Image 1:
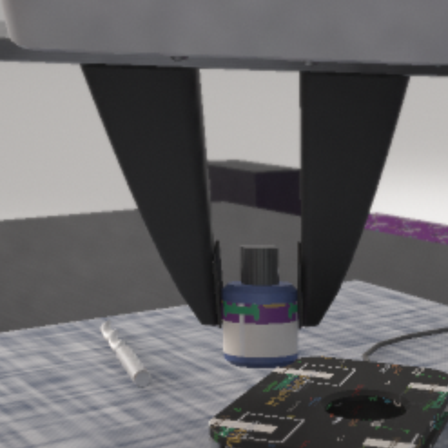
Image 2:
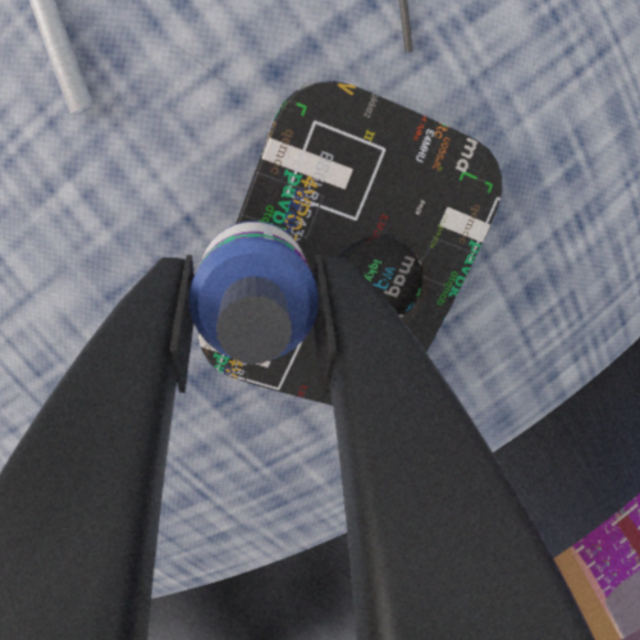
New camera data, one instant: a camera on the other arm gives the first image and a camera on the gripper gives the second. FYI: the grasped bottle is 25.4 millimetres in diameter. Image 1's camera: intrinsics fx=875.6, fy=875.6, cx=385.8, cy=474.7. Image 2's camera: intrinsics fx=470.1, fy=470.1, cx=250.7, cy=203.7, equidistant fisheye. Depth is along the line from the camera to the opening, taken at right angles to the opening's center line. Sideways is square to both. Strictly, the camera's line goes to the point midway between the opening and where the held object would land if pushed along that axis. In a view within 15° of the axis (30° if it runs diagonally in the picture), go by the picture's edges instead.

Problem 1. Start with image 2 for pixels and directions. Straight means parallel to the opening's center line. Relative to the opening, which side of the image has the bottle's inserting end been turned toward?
Left

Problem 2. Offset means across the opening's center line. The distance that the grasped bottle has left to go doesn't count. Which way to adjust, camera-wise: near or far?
Far.

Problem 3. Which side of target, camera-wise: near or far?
Near.

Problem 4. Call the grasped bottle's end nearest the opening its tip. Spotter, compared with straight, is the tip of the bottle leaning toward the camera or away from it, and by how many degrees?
Away from the camera, 6°

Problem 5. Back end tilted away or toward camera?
toward
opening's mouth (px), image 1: [365, 404]
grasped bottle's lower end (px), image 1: [261, 362]
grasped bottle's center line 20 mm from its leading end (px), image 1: [260, 303]
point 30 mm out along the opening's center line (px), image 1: [367, 318]
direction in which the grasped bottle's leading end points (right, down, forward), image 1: [-0.03, 0.95, 0.31]
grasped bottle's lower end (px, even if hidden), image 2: [253, 270]
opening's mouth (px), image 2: [379, 286]
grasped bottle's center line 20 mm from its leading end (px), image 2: [253, 296]
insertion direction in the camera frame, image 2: [0.01, -0.24, 0.97]
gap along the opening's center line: 11.7 mm
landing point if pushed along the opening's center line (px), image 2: [253, 254]
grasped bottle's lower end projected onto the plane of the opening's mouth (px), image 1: [262, 394]

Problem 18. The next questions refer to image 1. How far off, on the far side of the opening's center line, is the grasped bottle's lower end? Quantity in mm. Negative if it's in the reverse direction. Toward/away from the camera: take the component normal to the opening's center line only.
9.7

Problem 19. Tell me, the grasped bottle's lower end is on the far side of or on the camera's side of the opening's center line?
far side
